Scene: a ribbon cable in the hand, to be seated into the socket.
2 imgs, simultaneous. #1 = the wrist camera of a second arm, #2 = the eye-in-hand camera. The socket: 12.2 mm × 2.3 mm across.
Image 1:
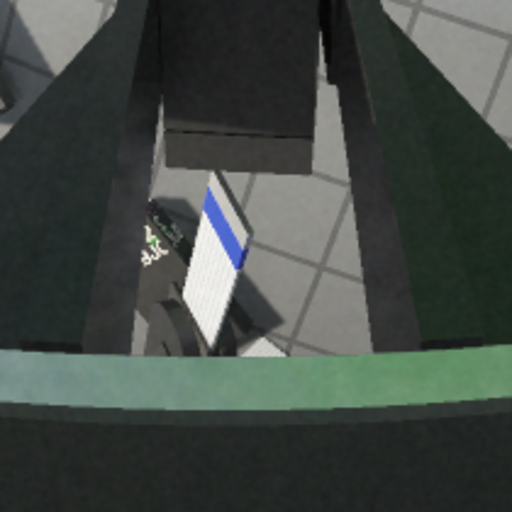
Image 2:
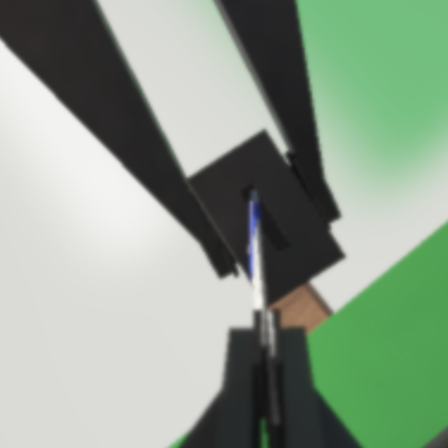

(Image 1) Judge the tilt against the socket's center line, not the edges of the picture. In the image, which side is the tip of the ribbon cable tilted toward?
Right

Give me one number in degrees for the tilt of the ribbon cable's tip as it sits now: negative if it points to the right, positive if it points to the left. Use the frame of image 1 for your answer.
-8.9°

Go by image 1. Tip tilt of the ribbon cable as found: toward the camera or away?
As found, the tip is tilted 25.0° toward the camera.

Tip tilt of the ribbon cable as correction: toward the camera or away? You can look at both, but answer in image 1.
As correction, the tip should be tilted 25.0° away from the camera.

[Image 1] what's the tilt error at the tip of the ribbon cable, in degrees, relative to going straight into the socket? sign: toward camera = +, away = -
+25.0°

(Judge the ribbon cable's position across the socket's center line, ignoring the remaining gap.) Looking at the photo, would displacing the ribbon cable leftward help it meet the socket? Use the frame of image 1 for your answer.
No

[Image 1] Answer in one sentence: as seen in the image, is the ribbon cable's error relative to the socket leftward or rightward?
Its error is leftward.
